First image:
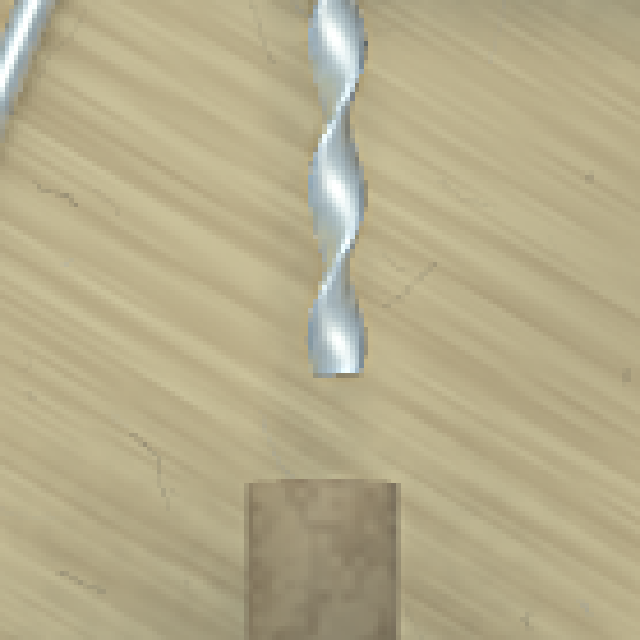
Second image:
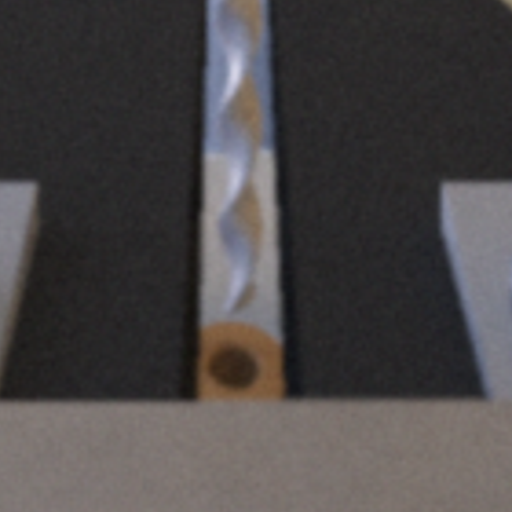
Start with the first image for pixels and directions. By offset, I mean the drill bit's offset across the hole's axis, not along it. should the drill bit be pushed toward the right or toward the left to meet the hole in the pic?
toward the left

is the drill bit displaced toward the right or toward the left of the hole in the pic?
toward the right

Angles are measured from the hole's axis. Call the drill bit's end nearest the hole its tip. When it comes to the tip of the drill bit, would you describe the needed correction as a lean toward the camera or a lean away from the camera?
Toward
